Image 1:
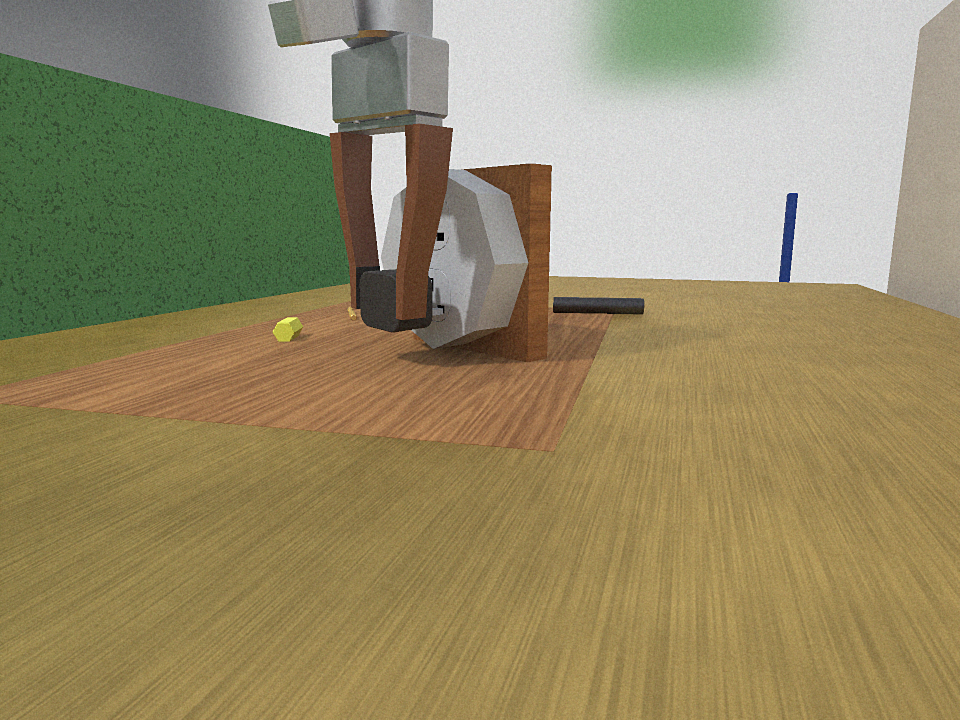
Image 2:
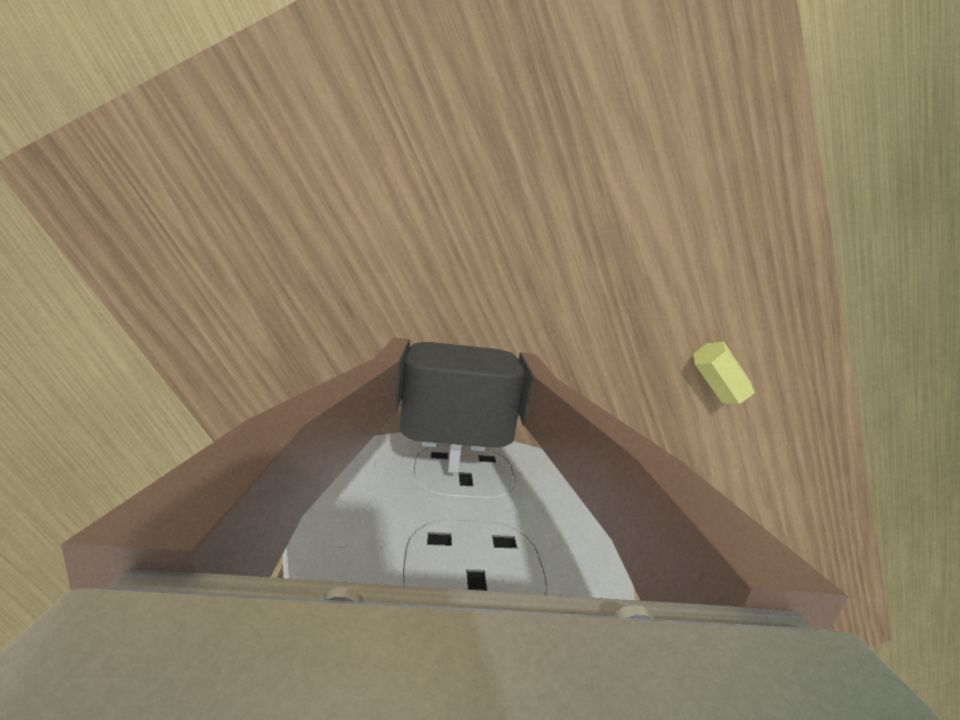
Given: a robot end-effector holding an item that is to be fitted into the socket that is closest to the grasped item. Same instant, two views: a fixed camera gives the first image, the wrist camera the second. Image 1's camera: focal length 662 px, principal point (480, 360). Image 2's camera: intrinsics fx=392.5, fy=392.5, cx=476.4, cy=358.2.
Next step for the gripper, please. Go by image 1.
Turn the item 2° counterclockwise, as seen from its tail end. Shift the item 0.6 mm up in the image and 5.6 mm farther from the camera. Then push it straight in.
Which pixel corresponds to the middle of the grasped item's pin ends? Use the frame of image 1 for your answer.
(430, 295)
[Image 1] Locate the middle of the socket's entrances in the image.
(431, 294)
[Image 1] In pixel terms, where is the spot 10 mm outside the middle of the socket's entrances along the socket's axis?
(420, 295)
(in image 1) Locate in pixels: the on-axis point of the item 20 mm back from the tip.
(408, 298)
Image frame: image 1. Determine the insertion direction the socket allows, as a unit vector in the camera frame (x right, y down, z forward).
[0.73, -0.13, 0.67]
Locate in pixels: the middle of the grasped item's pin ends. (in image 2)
(453, 458)
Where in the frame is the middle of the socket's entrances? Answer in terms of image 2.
(464, 468)
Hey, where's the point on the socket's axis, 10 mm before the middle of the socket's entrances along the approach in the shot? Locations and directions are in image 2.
(467, 448)
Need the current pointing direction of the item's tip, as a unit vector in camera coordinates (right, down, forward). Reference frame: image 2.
[-0.12, 0.95, 0.27]
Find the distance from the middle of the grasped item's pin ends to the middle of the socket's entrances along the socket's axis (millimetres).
4.8
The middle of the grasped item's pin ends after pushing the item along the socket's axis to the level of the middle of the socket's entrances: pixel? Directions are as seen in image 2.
(451, 468)
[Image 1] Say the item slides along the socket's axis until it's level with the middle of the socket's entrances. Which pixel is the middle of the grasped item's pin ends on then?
(435, 295)
